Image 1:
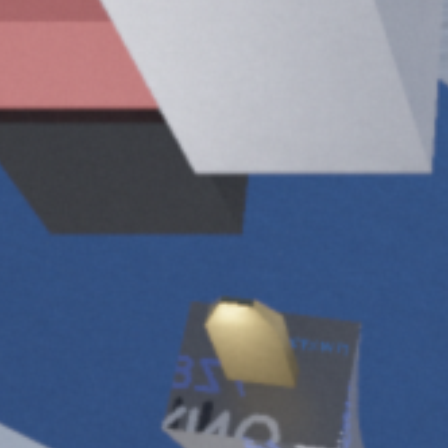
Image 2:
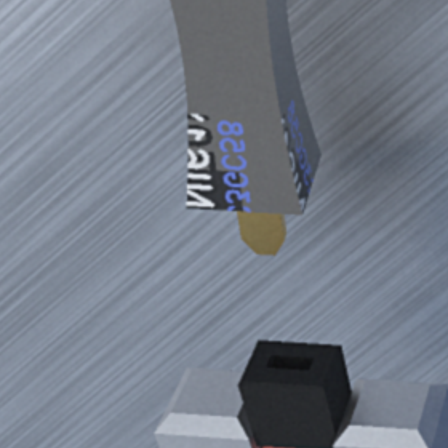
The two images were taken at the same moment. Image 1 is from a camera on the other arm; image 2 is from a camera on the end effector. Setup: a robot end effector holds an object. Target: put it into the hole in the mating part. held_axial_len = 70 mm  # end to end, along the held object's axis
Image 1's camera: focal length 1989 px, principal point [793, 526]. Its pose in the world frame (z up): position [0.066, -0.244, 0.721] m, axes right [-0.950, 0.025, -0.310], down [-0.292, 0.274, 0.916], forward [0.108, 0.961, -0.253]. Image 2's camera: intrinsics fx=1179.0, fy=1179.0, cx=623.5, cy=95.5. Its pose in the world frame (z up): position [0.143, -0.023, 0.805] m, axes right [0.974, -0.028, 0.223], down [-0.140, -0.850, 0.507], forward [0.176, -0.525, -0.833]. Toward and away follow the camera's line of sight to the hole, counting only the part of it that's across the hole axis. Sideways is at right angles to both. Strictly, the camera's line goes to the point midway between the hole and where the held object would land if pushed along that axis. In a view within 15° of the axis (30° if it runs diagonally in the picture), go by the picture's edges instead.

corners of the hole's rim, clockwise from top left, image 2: [270, 355], [314, 357], [309, 370], [265, 367]
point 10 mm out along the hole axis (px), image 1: [201, 258]
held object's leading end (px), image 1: [237, 301]
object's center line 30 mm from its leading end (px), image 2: [238, 55]
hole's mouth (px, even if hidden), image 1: [155, 181]

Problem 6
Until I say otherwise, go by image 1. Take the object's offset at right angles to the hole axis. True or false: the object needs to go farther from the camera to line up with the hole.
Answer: False

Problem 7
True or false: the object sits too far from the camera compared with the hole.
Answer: True
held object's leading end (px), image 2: [266, 253]
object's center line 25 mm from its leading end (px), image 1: [287, 442]

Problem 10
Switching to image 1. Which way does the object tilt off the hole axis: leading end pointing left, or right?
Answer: right
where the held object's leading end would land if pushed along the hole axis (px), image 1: [157, 164]
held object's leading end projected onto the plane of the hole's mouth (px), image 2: [292, 355]
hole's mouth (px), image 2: [289, 362]

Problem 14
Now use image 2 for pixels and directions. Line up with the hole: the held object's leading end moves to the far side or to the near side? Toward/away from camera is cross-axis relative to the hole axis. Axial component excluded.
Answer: near side

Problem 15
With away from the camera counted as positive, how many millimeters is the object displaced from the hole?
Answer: 1 mm
